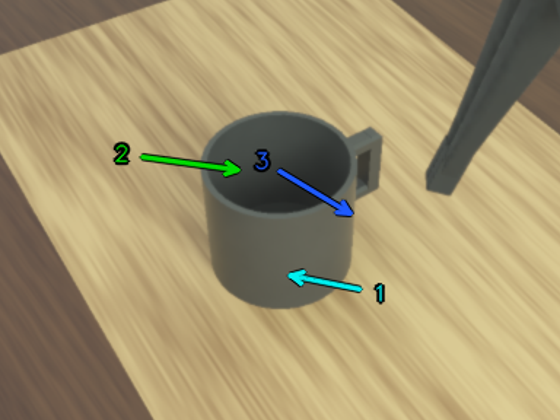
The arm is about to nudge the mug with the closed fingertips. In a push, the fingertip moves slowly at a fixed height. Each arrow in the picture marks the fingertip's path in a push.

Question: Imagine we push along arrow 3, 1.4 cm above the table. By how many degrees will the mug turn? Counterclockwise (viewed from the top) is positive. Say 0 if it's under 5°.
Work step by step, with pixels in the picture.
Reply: The push goes from (279, 171) to (349, 213).
In the picture, it goes mostly right.
The center of mass is at (288, 214). Projected to the push's height, it's at (288, 233).
The push's line passes above the center of mass.
Pushing right, above the center of mass, turns it clockwise.
Answer: -24
